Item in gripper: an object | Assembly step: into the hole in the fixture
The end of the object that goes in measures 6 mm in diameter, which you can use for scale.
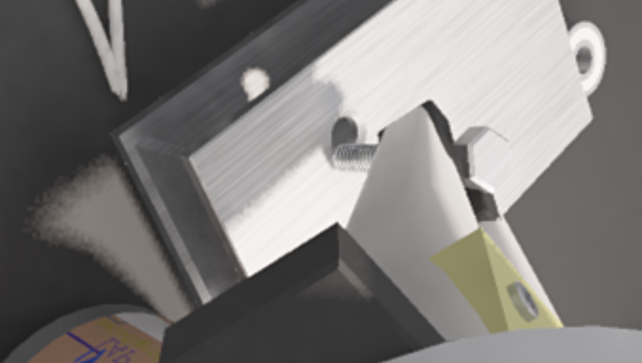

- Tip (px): (343,159)
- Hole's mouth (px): (349,134)
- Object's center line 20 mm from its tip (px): (412,159)
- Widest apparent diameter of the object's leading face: 30 px
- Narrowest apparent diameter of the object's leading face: 24 px
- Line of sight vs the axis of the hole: 44 degrees
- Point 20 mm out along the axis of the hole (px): (424,151)
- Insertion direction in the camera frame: [-0.66, -0.05, 0.75]
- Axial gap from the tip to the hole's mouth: 1.2 mm
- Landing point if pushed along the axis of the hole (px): (339,158)
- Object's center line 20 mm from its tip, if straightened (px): (419,178)
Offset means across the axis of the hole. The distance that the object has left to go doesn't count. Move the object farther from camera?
Yes
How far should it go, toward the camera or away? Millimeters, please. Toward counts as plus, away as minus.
-1.1 mm
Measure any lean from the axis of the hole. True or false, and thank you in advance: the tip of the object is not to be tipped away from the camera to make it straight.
True
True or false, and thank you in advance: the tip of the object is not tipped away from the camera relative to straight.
False
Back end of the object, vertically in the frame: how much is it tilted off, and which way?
9°, up
